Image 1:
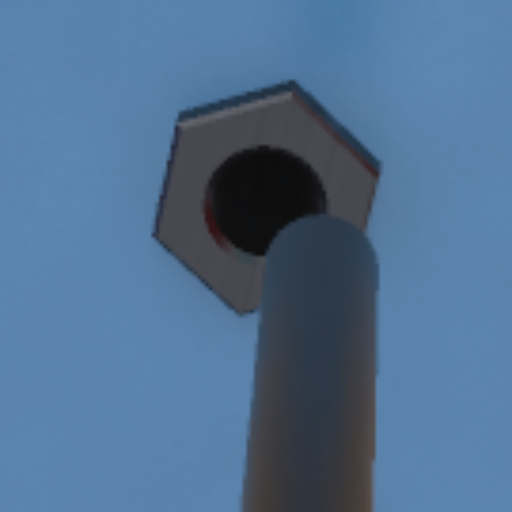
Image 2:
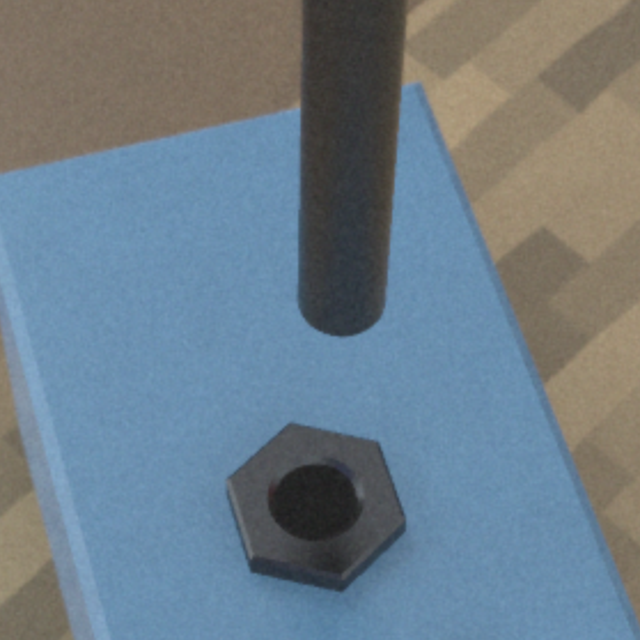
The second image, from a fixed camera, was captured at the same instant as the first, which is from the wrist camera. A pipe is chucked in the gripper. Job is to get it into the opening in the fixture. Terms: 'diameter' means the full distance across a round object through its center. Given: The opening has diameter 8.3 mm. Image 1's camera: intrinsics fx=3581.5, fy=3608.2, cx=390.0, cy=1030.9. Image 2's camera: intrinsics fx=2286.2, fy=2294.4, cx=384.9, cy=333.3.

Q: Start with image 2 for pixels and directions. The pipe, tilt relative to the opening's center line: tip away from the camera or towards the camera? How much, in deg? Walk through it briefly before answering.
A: If it were straight, the pipe would be seen about 33° from end-on
It's seen about 33° from end-on
Its tail end leans 33 - 33 = 0°
=> 0°
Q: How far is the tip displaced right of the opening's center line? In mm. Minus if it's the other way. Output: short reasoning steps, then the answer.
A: Tip at (341, 299), opening at (315, 497)
Gap along the axis ≈ 25.9 mm
Pushed straight in, it lands at (335, 441)
Its miss has a component of 17.3 px right
Scale that way ≈ 10.07 px/mm
Offset = 17.3 / 10.07 = 1.7 mm
=> 1.7
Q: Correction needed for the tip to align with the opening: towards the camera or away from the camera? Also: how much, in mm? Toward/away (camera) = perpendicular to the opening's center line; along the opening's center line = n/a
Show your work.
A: Image 2: tip at (341, 299), opening at (315, 497)
Image 1: tip at (321, 270), opening at (265, 207)
Let g be the gap along the axis, d the offset away from image 2's camera, and s the offset to the right in image 2
s ≈ 1.7 mm
In image 2 it looks 17.9 mm out along the axis: 0.48 g + 0.88 d - 0.01 s = 17.9
In image 1 it looks 3.8 mm out along the axis: 0.33 g - 0.85 d + 0.41 s = 3.8
Solving: g = 25.7 mm, d = 6.3 mm
=> 6.3 mm towards
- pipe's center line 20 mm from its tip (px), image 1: (314, 379)
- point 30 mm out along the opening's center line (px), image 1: (250, 353)
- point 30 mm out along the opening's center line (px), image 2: (321, 333)
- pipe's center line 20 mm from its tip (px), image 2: (347, 166)
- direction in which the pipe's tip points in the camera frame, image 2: [-0.04, 0.54, 0.84]
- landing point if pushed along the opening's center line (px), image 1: (328, 150)
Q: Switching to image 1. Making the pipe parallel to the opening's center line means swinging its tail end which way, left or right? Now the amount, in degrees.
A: 0°
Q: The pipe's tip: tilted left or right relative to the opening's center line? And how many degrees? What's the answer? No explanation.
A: 0°
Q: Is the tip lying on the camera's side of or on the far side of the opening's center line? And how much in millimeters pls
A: 4.9 mm to the camera's side
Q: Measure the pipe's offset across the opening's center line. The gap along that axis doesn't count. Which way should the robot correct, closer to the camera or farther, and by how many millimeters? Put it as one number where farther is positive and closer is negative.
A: +4.9 mm
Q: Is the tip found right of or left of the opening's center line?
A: right
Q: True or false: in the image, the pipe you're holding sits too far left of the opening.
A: False
